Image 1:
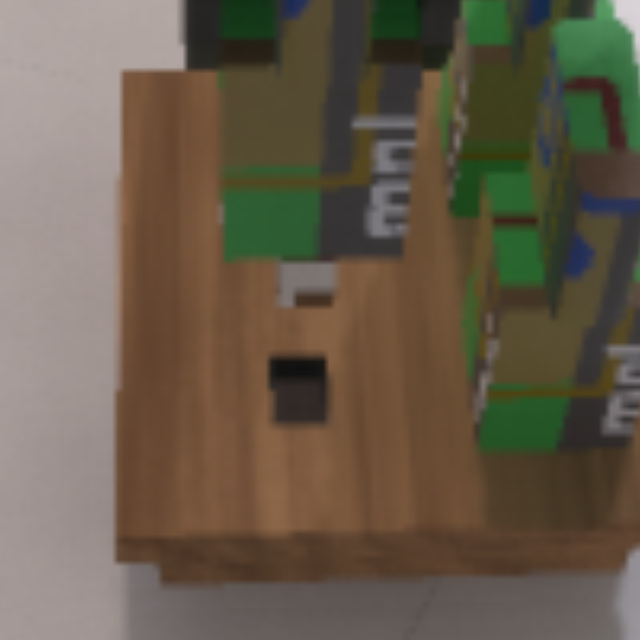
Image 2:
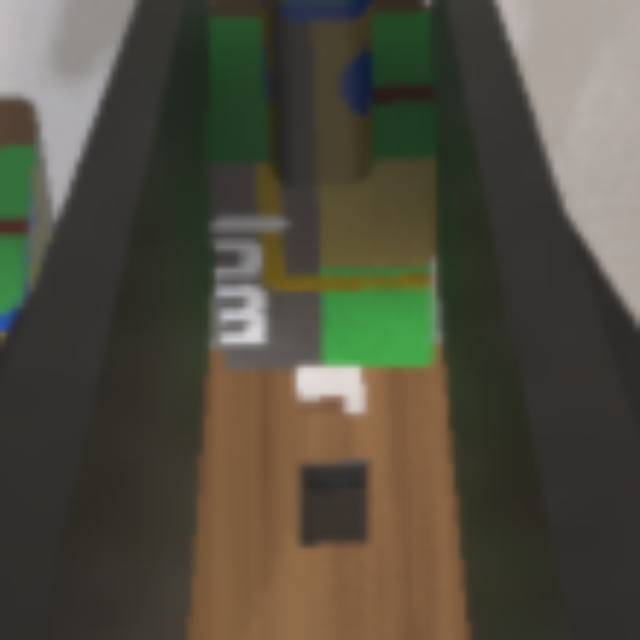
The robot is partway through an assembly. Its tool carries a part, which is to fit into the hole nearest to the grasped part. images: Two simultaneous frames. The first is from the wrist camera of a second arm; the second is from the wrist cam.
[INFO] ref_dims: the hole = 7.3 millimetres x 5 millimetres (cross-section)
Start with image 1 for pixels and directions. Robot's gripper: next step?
It's lined up and straight, so guide it straight in.
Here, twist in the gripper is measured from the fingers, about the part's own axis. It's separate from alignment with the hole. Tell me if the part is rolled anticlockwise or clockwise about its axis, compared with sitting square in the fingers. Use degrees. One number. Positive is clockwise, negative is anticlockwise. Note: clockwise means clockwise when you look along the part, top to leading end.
0
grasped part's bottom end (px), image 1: [304, 277]
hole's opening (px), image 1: [299, 390]
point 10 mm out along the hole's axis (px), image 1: [302, 326]
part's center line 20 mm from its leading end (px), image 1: [311, 118]
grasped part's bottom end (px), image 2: [330, 378]
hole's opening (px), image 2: [334, 502]
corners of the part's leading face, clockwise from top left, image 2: [302, 344], [357, 343], [359, 413], [302, 414]
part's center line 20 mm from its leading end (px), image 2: [324, 206]
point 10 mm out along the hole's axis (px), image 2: [332, 432]
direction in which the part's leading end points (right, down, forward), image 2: [-0.01, 0.66, 0.75]
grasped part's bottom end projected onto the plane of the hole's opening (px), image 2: [334, 502]
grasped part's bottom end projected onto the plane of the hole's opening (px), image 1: [299, 390]
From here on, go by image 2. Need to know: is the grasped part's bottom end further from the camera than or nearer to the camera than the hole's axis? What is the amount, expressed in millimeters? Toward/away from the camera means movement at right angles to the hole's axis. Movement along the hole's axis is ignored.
0 mm
